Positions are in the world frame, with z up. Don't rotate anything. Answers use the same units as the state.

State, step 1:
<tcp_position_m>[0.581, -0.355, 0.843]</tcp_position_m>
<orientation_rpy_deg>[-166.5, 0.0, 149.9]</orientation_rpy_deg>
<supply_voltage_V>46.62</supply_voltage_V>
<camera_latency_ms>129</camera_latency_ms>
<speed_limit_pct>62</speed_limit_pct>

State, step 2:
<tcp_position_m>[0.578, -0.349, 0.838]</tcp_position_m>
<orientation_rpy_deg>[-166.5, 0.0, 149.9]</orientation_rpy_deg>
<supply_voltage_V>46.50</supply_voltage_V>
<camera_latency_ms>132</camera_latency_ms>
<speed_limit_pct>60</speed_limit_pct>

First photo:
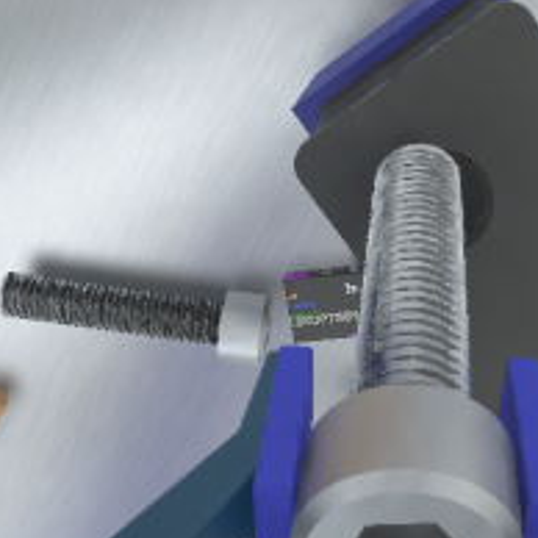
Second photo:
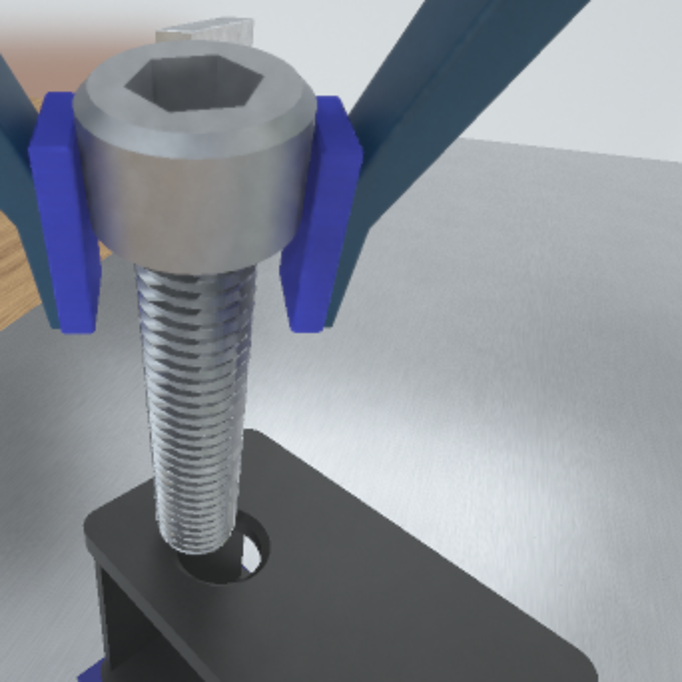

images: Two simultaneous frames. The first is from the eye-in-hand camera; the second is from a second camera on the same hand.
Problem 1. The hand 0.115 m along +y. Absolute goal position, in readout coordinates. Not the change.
[0.578, -0.234, 0.838]
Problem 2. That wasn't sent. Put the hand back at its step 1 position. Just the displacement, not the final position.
[0.003, -0.006, 0.005]
